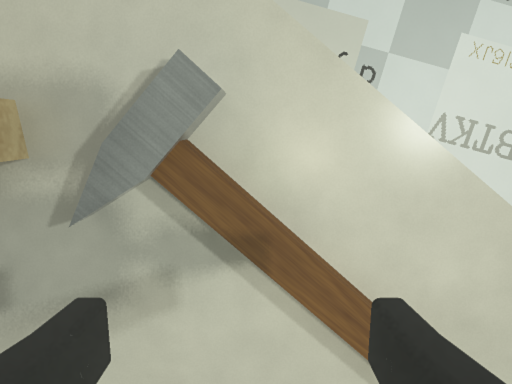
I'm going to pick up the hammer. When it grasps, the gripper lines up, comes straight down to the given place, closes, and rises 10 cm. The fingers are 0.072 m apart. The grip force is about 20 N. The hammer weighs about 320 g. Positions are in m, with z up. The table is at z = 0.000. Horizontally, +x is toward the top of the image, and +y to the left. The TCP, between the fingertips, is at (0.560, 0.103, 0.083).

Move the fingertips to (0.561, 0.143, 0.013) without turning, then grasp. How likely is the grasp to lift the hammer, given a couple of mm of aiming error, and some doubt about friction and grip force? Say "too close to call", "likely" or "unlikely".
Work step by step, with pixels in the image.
Open fingertips: (86, 244) and (239, 244)
Their height above the table: 0.013 m
Way in: a finger hits the hammer at (265, 282).
Answer: unlikely

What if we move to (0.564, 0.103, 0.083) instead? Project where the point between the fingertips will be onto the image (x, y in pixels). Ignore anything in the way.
(239, 317)
